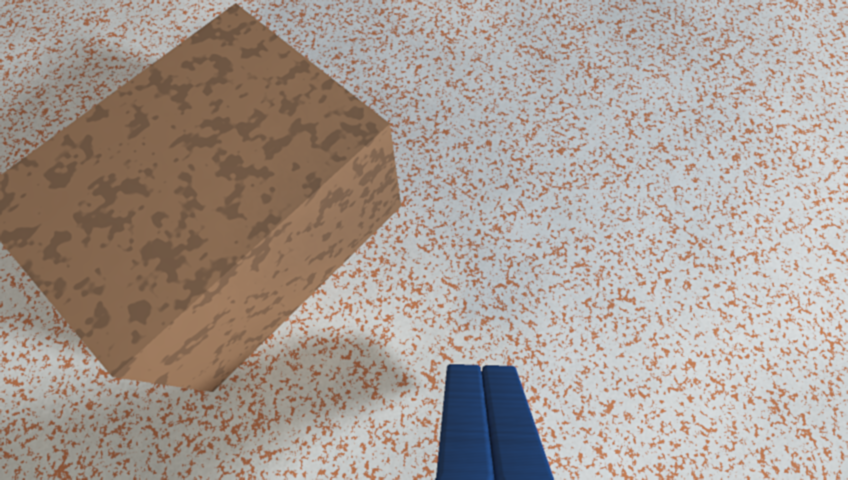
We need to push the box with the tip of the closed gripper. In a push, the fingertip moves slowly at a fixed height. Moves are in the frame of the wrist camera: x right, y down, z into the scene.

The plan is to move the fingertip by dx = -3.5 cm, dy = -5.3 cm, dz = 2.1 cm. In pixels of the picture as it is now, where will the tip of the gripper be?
(329, 151)

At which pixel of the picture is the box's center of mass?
(223, 203)

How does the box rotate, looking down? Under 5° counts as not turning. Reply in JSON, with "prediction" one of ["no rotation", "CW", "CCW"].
{"prediction": "CCW"}

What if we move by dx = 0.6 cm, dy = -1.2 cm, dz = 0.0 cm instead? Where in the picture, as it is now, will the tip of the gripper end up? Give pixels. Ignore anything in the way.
(511, 329)

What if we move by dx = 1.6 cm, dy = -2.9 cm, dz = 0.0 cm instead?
(555, 248)
